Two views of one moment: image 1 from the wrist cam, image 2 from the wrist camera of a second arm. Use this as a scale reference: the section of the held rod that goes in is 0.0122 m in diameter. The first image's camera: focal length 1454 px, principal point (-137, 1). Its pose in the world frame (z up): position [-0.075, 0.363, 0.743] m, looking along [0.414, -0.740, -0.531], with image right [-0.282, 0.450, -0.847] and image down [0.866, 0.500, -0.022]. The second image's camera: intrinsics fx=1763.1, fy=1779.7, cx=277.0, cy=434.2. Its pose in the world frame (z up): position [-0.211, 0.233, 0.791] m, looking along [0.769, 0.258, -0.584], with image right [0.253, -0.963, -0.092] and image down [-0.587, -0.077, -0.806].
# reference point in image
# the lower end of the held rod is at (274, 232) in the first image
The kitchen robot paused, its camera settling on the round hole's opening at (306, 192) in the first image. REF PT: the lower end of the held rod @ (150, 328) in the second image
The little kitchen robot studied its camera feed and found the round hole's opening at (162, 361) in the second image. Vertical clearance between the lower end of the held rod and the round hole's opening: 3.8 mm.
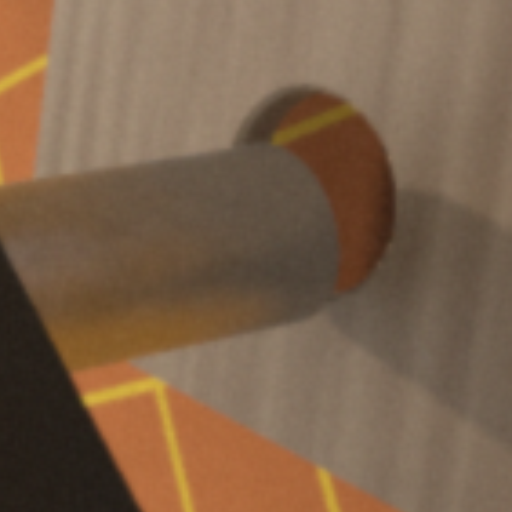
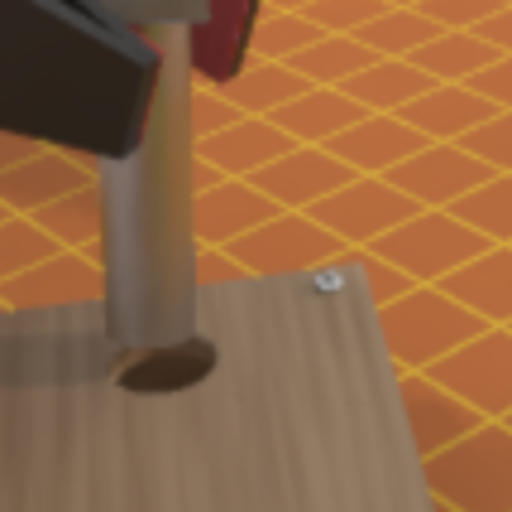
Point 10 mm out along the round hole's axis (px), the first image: (202, 199)
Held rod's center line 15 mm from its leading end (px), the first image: (89, 267)
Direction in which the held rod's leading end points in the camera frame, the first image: [0.91, -0.08, 0.42]
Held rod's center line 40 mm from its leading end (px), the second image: (140, 27)
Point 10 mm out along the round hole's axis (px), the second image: (152, 296)
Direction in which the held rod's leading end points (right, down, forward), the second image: [0.00, 0.88, 0.47]
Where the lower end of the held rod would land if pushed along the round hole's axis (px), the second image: (154, 352)
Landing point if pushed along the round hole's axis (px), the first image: (313, 229)
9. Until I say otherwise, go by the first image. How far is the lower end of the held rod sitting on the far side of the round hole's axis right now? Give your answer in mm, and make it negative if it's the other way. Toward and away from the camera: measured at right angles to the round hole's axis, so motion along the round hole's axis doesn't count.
-0.1
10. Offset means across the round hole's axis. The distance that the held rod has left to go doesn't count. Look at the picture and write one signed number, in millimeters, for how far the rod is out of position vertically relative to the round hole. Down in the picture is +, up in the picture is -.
+2.5 mm
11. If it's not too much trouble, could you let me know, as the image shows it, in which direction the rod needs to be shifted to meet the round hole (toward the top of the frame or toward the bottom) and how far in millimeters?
Toward the top of the frame, 2.5 mm
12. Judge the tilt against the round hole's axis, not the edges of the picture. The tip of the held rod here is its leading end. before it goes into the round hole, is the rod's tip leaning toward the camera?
yes
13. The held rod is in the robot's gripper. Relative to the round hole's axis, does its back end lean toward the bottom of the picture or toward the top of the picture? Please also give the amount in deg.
Down, 5 degrees
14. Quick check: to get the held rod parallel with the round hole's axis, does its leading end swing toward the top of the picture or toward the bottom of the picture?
Down
